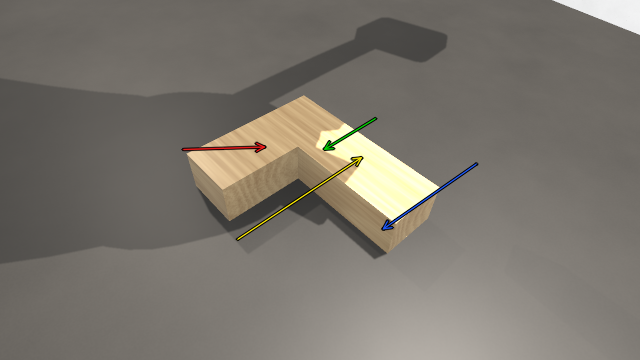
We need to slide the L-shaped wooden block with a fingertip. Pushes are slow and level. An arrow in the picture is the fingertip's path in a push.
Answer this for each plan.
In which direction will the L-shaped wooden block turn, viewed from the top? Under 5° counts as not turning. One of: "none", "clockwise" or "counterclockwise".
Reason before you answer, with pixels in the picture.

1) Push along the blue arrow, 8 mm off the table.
Center of mass: [311, 166]
Path: [476, 164] to [383, 228]
Looking along the push, its line passes 46 mm left of the center of mass.
Pushing on the left turns it clockwise.
Answer: clockwise
